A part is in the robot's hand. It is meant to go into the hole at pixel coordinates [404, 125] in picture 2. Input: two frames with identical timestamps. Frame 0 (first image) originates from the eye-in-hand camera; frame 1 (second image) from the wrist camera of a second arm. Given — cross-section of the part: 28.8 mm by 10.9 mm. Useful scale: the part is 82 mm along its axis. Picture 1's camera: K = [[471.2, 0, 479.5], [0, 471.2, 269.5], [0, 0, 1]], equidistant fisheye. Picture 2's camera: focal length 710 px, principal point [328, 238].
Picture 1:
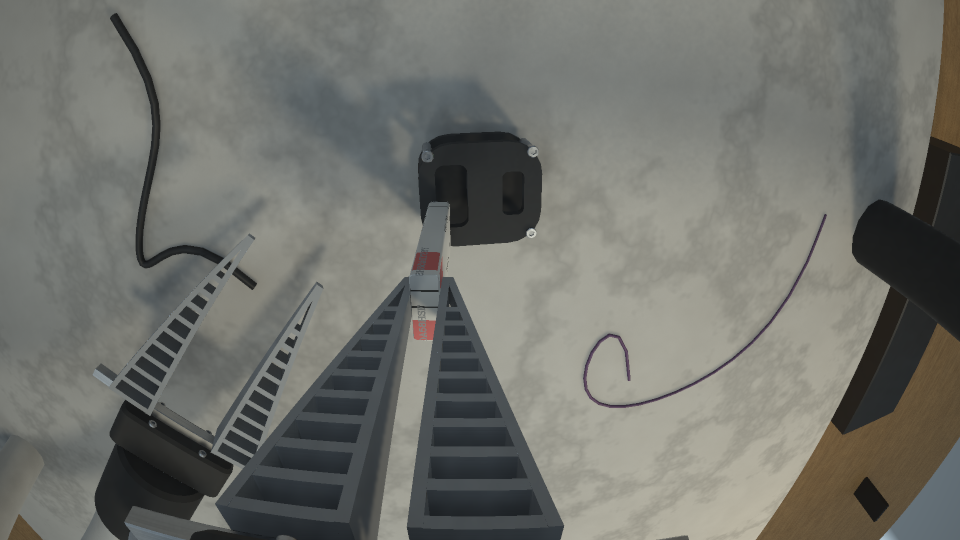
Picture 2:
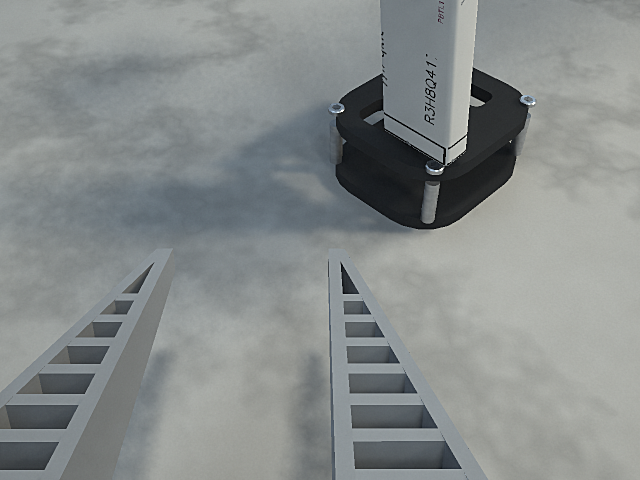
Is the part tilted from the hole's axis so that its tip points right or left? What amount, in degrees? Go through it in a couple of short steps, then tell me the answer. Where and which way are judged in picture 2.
Tip at [424, 139]
50 mm back along its center line: [426, 8]
If it were straight, that would be at [441, 0]
The difference has a component of 14.0 px left
At about 3.51 px/mm, that's 14.0 / 3.51 = 4.0 mm
Its back end leans asin(4.0 / 50) = 5° that way, so its tip points right
Answer: 5° right
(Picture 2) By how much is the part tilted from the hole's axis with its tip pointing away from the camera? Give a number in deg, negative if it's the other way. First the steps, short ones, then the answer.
Tip at [424, 139]
50 mm back along its center line: [426, 8]
If it were straight, that would be at [441, 0]
The difference has a component of 7.4 px towards the camera
At about 1.67 px/mm, that's 7.4 / 1.67 = 4.4 mm
Its back end leans asin(4.4 / 50) = 5° that way, so its tip points away from the camera
Answer: 5
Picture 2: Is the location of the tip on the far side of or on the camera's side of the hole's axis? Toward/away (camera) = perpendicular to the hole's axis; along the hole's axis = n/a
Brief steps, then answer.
Picture 2: tip at [424, 139], hole at [404, 125]
Picture 1: tip at [439, 227], hole at [451, 197]
Let g be the gap along the axis, d the offset away from picture 2's camera, and s the offset to the right in picture 2
s ≈ 7.3 mm
In picture 2 it looks -4.4 mm out along the axis: 0.81 g + 0.59 d - 0.01 s = -4.4
In picture 1 it looks -9.9 mm across the axis (right is positive): 0.9 d + 0.44 s = -9.9
Solving: g = 5.3 mm, d = -14.6 mm
Answer: Camera's side
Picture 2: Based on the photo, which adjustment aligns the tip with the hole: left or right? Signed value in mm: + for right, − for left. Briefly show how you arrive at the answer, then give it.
Tip at [424, 139], hole at [404, 125]
Gap along the axis ≈ 5.3 mm
Pushed straight in, it lands at [422, 152]
Its miss has a component of 20.8 px right
Scale that way ≈ 2.86 px/mm
Offset = 20.8 / 2.86 = 7.3 mm
Answer: -7.3
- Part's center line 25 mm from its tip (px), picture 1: [436, 246]
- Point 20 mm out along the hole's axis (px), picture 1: [455, 209]
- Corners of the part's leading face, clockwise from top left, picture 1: [428, 201], [449, 201], [450, 252], [430, 252]
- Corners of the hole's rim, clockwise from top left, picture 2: [353, 114], [384, 95], [457, 136], [427, 157]
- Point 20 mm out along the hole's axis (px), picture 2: [409, 76]
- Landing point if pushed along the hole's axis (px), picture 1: [439, 223]
